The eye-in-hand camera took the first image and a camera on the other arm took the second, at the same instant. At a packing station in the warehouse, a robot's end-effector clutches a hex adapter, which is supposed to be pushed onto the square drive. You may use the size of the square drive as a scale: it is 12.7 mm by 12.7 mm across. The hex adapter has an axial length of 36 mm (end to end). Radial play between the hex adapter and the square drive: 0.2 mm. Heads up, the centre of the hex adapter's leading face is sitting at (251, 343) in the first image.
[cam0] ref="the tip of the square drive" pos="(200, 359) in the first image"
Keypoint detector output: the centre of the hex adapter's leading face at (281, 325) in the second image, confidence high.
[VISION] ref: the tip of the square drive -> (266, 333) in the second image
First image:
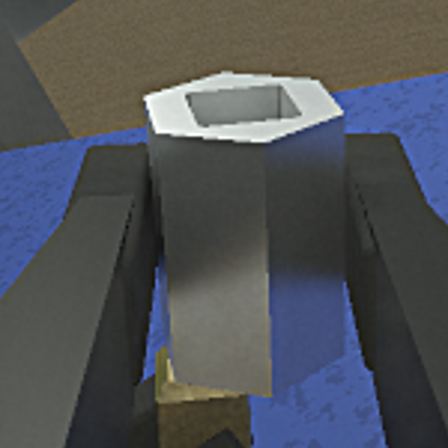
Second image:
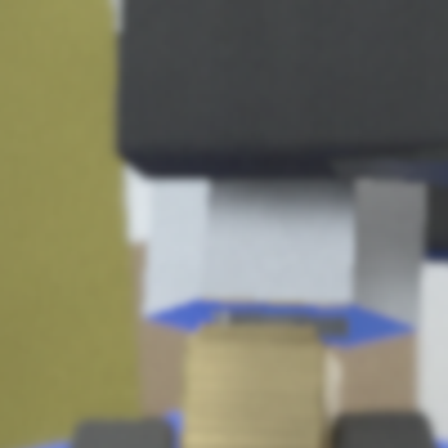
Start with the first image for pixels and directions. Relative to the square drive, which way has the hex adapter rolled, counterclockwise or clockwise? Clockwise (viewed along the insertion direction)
Counterclockwise
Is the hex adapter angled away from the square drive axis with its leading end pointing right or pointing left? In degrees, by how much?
0°
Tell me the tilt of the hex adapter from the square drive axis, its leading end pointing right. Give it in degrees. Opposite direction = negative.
0
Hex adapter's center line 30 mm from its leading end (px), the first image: (243, 146)
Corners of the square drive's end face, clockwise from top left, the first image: (161, 342), (234, 336), (240, 377), (162, 385)
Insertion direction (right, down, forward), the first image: [0.01, 0.93, 0.37]
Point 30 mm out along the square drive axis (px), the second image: (282, 18)
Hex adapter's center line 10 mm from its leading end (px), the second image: (286, 224)
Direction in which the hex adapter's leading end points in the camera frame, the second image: [-0.05, 0.99, -0.09]
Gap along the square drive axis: 2 mm
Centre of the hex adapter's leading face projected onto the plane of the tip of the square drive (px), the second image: (280, 345)
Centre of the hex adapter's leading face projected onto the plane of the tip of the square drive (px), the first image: (252, 355)
